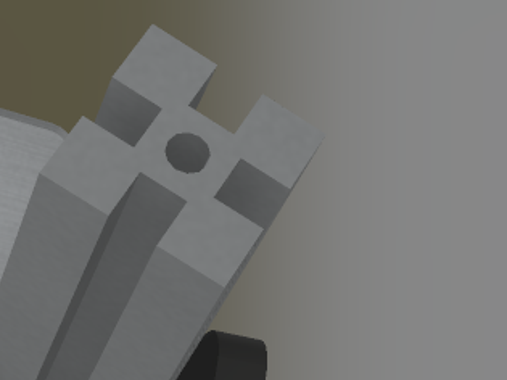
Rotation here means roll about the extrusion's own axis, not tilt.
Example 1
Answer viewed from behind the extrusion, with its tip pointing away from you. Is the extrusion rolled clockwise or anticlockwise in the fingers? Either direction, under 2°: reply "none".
anticlockwise
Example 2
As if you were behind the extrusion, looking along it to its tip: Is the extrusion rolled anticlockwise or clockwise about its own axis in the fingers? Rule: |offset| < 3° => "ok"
anticlockwise
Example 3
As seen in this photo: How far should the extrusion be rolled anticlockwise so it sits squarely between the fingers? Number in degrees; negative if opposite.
24
